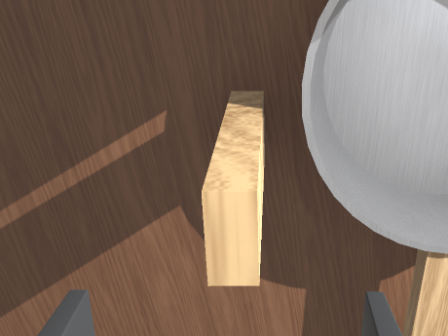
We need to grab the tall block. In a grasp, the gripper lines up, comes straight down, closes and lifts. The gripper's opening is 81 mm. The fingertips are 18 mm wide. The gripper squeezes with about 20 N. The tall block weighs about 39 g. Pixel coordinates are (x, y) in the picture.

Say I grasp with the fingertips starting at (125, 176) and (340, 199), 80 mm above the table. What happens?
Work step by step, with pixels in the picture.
Way in: clear.
The fingers overlap it by 38 mm from their tips.
Width at the pads: 18 mm
Once gripped, the pads press on it head-on.
Weight: about 39 g
Center of mass: (242, 166), 0 mm horizontally from the middle of where it's gripped
The pads can hold that.
Answer: It's held firmly, and lifts cleanly.
